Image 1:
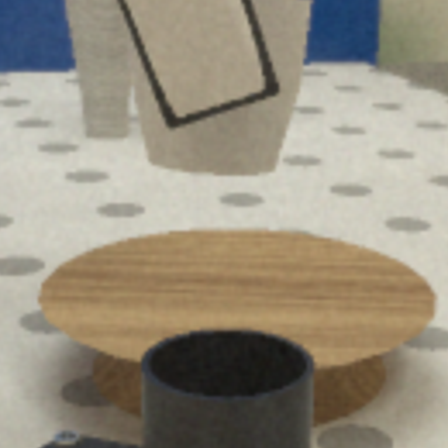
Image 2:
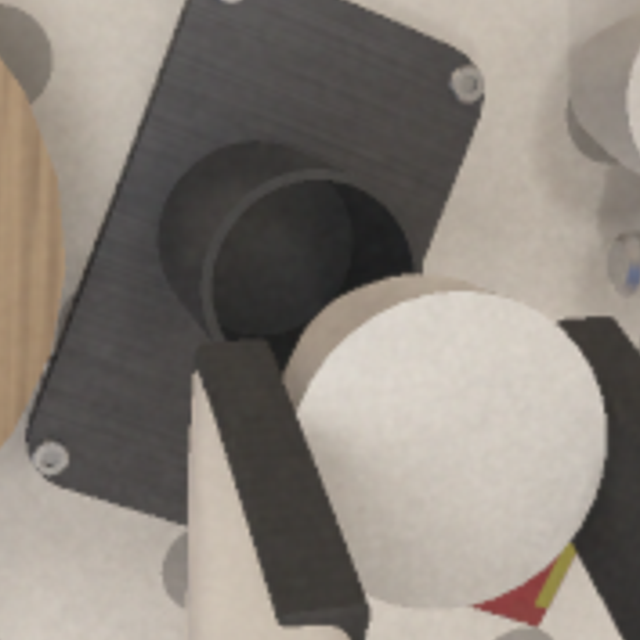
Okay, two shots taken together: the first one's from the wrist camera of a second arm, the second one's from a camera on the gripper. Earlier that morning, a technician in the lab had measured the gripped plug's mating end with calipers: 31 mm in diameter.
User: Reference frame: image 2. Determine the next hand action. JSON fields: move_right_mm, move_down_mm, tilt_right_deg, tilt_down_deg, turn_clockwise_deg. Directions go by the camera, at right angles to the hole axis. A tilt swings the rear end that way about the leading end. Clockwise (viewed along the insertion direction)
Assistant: {"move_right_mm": 2.2, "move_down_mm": -3.2, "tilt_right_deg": 6, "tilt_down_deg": 2, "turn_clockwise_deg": 0}
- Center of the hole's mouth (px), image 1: (228, 362)
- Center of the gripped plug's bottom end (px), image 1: (212, 164)
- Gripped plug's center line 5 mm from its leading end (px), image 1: (213, 137)
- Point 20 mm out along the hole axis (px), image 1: (228, 268)
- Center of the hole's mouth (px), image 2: (315, 284)
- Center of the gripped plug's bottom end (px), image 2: (385, 380)
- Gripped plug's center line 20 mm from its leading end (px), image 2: (425, 425)
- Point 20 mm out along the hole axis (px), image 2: (355, 316)
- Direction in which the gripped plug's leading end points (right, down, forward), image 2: [0.07, -0.22, 0.97]
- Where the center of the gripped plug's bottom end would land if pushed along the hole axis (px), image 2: (299, 305)
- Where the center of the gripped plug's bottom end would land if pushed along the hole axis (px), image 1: (212, 357)
